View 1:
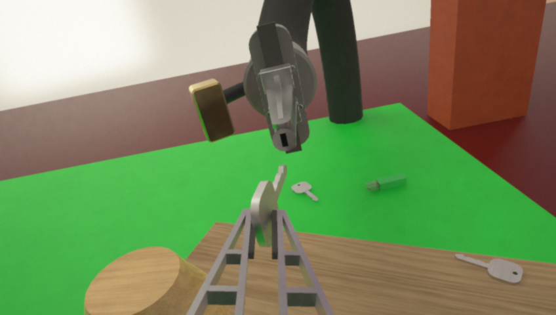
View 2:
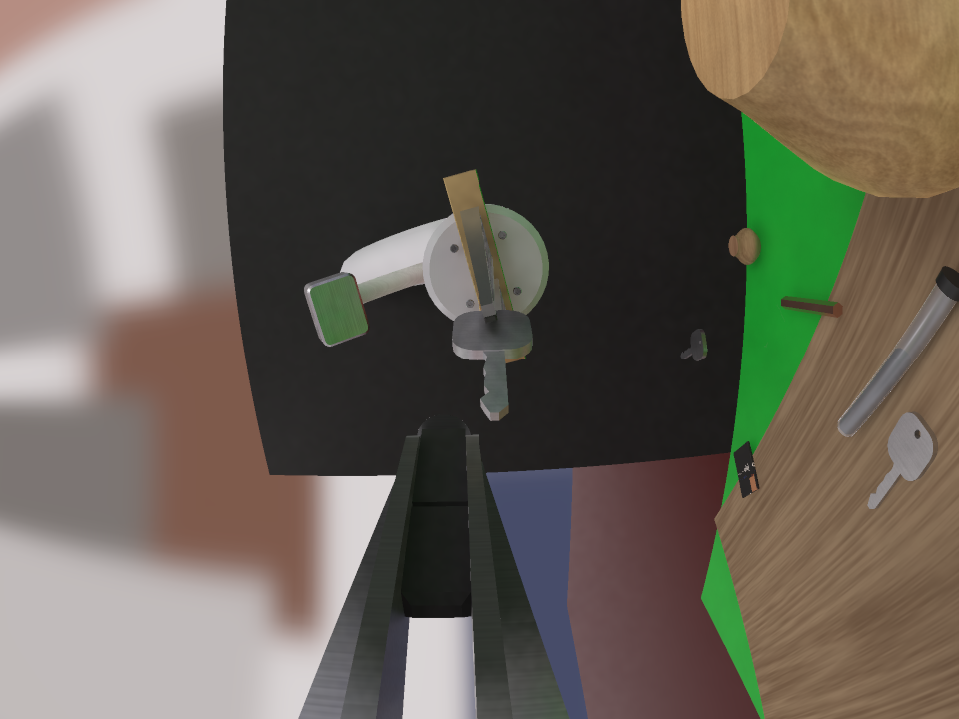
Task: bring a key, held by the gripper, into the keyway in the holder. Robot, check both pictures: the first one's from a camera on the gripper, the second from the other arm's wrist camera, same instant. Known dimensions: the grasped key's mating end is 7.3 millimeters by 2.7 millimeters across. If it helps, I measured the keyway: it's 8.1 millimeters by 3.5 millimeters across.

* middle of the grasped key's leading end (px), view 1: [284, 166]
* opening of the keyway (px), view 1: [284, 140]
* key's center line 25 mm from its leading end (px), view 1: [274, 191]
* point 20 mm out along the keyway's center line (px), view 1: [285, 154]
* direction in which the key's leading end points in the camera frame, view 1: [0.22, -0.49, 0.84]
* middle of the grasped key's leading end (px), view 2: [495, 417]
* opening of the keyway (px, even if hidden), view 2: [443, 439]
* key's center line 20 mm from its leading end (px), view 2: [493, 372]
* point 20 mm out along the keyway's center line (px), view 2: [445, 405]
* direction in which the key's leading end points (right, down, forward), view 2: [0.00, 0.55, -0.84]
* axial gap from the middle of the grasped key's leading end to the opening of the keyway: 6.0 mm
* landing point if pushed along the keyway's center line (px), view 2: [496, 427]
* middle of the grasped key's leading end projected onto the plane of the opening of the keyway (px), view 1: [284, 161]
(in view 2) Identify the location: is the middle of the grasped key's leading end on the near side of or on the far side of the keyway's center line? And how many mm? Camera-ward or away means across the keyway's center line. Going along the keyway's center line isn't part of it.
2.4 mm to the near side
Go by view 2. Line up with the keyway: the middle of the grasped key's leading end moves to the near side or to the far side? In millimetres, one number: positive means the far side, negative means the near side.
2.4
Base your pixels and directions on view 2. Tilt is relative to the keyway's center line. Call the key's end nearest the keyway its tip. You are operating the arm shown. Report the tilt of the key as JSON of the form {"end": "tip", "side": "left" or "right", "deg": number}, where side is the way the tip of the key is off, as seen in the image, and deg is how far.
{"end": "tip", "side": "left", "deg": 3}
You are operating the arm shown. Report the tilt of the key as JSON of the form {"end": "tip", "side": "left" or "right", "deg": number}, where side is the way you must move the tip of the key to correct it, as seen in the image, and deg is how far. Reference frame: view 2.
{"end": "tip", "side": "right", "deg": 3}
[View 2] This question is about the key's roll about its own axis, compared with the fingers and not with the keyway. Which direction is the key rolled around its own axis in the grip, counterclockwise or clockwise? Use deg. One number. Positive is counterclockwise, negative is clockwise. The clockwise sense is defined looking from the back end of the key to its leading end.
14
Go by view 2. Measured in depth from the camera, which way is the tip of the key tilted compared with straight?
Away from the camera
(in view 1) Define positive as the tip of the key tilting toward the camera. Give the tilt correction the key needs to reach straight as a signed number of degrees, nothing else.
-5
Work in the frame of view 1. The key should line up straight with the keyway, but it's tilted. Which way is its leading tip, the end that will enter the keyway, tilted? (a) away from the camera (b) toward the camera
b
